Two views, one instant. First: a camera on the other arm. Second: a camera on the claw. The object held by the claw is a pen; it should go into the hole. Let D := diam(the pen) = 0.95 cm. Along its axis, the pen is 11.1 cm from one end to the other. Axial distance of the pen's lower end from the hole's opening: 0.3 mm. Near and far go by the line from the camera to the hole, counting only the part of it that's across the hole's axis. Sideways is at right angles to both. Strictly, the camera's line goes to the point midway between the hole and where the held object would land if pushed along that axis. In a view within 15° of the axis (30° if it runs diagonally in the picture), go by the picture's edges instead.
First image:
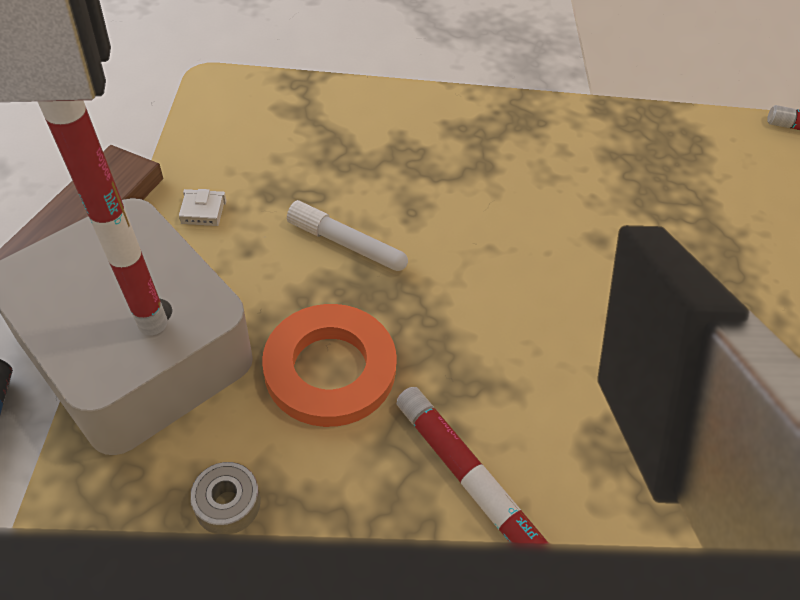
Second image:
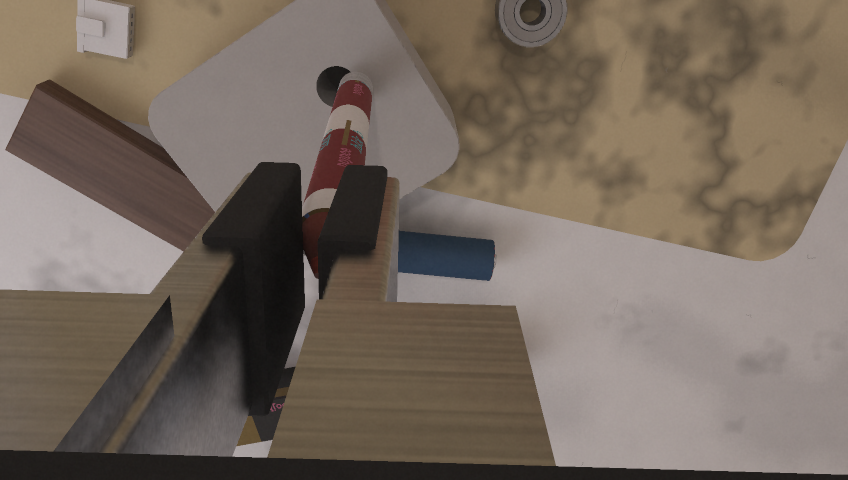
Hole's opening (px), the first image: (154, 312)
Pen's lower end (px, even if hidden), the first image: (153, 324)
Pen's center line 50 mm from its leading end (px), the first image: (111, 223)
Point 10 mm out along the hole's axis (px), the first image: (148, 293)
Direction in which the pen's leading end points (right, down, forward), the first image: [-0.03, 0.58, 0.81]
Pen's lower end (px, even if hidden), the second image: (356, 87)
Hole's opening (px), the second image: (337, 87)
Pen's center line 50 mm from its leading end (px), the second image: (345, 142)
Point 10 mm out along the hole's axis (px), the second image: (333, 94)
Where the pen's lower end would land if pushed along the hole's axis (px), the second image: (356, 87)
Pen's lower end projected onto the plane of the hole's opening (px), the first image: (153, 325)

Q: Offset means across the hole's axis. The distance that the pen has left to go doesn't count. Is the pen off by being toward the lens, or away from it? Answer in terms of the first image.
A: Toward the lens, 5.1 mm.

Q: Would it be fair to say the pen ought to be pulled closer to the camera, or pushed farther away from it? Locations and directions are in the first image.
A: pushed

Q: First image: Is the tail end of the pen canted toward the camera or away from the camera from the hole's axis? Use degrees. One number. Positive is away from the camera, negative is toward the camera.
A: -1

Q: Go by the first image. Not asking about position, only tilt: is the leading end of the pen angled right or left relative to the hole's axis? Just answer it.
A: Right

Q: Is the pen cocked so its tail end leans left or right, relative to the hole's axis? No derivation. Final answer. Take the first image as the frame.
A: Left

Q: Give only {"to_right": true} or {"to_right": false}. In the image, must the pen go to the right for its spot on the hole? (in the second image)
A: {"to_right": false}
